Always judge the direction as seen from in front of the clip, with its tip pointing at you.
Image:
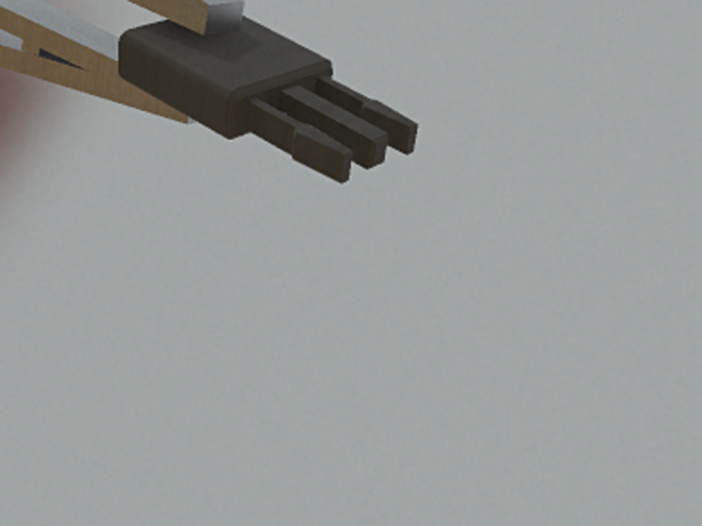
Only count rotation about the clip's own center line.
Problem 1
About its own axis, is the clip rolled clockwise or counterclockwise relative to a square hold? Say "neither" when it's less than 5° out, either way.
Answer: counterclockwise
